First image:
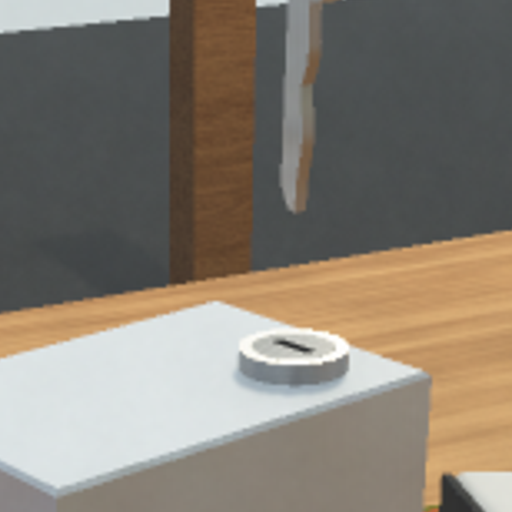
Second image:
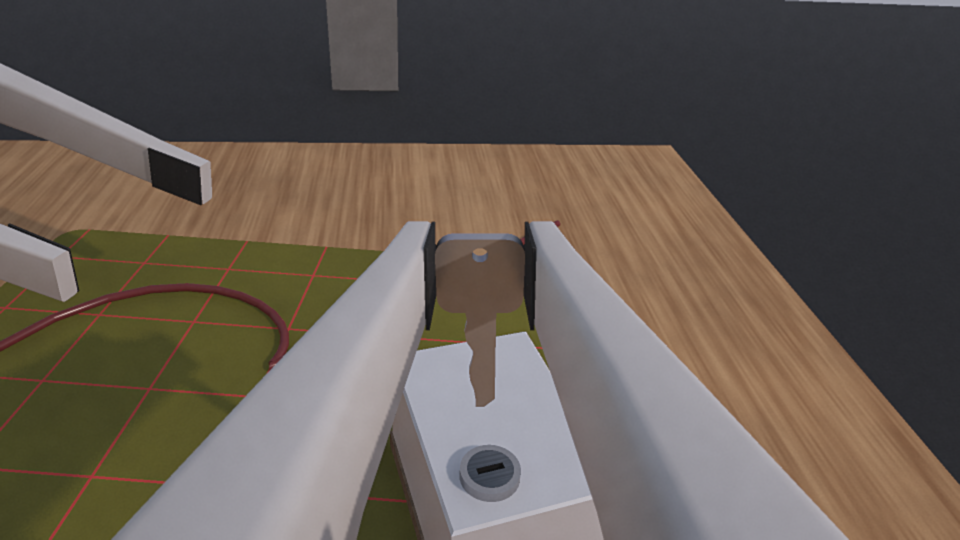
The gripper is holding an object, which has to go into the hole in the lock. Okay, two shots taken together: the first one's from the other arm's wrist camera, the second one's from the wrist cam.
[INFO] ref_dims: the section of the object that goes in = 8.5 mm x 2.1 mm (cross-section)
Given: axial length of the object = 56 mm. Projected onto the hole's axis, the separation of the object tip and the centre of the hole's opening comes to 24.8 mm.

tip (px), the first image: (296,209)
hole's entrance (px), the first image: (293,346)
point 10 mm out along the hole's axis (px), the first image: (295,289)
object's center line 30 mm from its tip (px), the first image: (305,18)
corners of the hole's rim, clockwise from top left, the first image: (271,341), (281,338), (316,351), (306,354)
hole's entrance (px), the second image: (490,468)
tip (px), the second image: (479,404)
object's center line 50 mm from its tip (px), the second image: (479,257)
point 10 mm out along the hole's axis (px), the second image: (492,446)
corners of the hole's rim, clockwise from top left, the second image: (475,468), (502,462), (505,468), (478,474)
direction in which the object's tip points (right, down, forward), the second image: [0.00, 0.84, 0.55]
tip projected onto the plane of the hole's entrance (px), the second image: (475,461)
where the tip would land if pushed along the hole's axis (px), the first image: (292,356)

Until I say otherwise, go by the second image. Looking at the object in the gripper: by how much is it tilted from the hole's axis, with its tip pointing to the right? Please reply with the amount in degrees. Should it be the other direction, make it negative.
3

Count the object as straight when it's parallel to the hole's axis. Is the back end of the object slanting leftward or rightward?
It slants leftward.

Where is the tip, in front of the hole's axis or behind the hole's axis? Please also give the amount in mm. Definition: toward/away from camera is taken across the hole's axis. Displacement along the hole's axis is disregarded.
behind, 2 mm

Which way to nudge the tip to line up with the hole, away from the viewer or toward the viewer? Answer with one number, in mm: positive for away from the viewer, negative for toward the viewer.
-2

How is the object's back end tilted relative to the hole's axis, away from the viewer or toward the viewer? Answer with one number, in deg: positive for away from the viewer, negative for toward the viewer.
0

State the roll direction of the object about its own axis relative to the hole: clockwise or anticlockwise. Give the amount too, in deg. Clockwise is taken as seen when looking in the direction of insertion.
clockwise, 19°

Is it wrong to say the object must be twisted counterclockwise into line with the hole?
No

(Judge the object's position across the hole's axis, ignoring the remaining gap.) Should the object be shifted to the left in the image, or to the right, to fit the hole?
It should be shifted to the right.

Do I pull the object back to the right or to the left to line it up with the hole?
right
